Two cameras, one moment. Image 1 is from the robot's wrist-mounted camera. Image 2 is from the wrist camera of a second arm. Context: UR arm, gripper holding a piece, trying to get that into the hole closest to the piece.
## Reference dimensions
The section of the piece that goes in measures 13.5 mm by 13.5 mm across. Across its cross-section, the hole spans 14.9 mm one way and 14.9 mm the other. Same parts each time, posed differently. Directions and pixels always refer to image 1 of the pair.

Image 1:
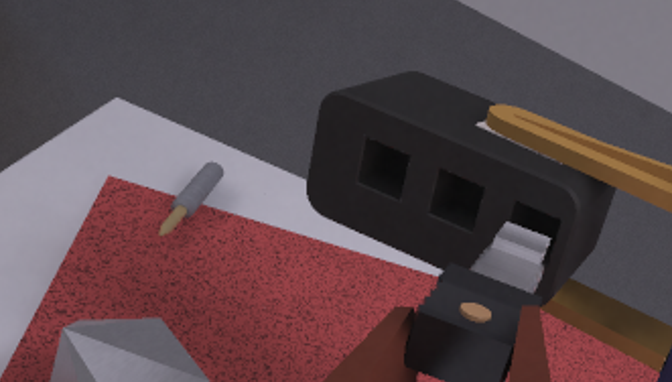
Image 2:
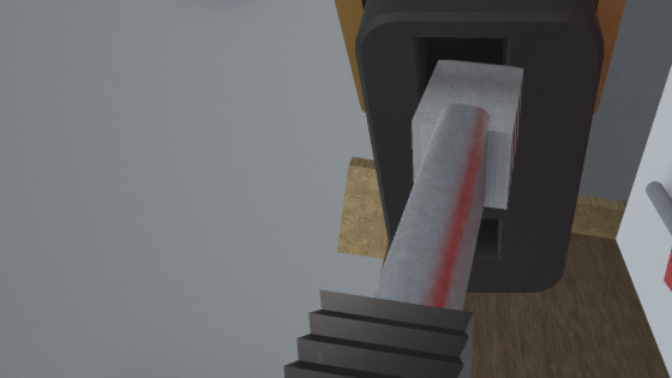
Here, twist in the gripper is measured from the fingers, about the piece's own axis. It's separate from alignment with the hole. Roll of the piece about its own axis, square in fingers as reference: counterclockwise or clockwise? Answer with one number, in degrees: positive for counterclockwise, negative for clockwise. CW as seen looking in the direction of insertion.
-20
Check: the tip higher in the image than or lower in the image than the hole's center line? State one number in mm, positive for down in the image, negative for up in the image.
3.2

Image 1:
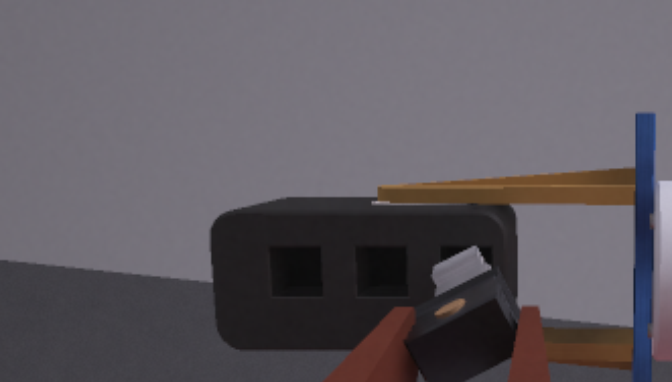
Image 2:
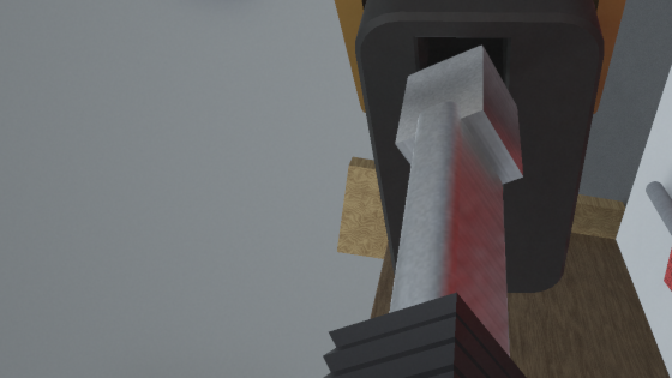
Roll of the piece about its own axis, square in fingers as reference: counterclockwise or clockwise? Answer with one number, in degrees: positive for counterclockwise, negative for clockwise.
26
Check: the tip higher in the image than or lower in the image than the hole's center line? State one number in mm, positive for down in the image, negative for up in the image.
0.2

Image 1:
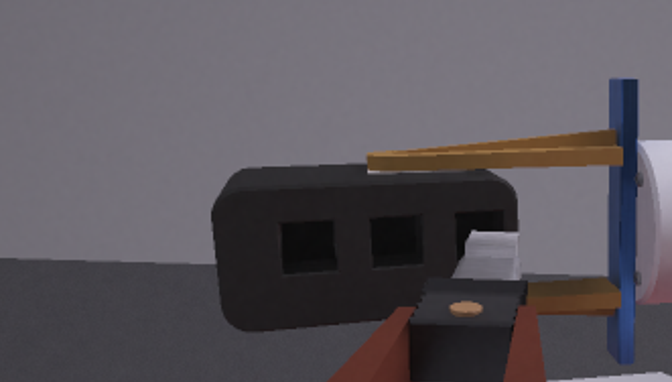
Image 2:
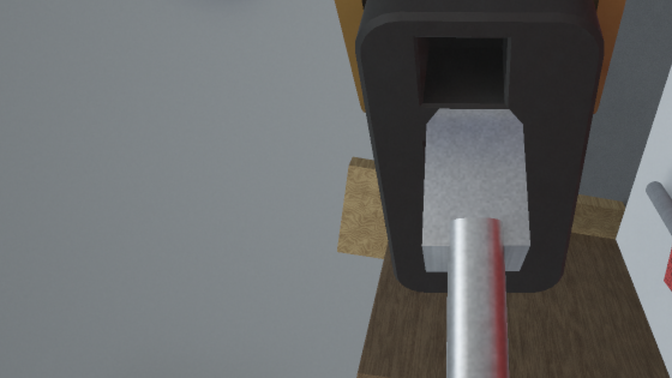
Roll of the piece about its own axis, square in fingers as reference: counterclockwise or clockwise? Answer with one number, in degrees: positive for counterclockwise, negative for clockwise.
-2
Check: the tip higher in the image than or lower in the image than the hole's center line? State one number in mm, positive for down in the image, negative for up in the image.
1.9
